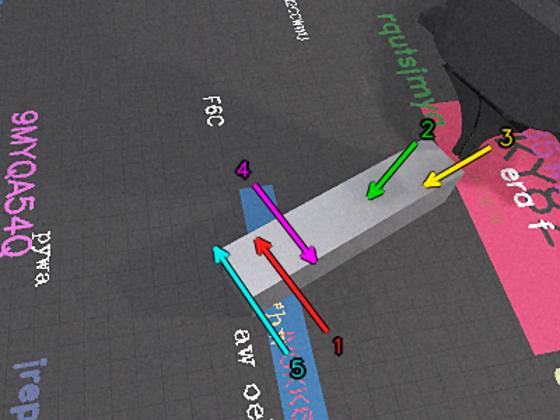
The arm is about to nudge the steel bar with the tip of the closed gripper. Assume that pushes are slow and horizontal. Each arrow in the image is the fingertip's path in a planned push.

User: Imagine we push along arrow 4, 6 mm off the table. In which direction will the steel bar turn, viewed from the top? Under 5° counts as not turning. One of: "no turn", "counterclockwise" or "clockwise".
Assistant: counterclockwise
